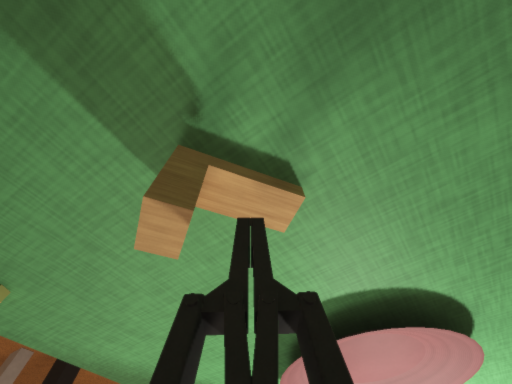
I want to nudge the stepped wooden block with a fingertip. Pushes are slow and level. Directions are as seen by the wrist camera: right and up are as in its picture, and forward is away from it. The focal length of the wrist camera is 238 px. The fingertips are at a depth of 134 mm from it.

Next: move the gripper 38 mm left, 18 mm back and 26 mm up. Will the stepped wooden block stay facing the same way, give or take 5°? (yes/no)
no

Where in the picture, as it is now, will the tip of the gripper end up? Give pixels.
(171, 180)

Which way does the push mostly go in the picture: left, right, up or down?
left

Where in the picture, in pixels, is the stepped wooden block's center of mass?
(210, 196)

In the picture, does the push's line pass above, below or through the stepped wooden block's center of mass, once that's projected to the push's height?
Above it

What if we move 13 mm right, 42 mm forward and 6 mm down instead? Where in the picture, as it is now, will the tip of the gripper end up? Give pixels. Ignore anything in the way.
(268, 228)

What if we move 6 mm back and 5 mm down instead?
(250, 239)
